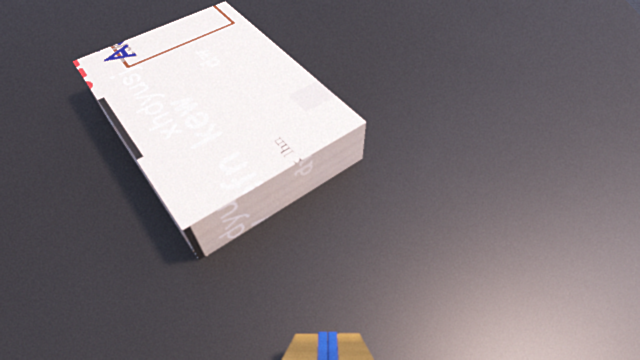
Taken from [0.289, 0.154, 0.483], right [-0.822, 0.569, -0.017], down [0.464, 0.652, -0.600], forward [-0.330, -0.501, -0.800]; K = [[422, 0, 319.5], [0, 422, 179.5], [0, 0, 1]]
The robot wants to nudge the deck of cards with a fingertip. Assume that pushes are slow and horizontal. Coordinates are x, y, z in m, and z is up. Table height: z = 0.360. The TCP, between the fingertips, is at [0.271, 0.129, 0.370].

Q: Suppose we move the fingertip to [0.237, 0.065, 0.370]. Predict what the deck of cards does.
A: It slides, and turns counterclockwise by about 10° (seen from above).
